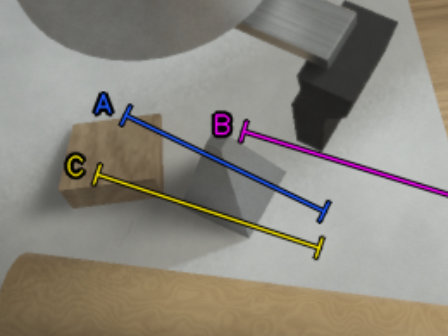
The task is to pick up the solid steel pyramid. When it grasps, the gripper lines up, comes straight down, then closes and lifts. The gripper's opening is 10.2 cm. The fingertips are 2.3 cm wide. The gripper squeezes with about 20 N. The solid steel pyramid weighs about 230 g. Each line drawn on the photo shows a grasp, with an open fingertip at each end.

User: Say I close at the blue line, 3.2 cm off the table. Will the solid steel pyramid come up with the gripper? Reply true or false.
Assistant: true
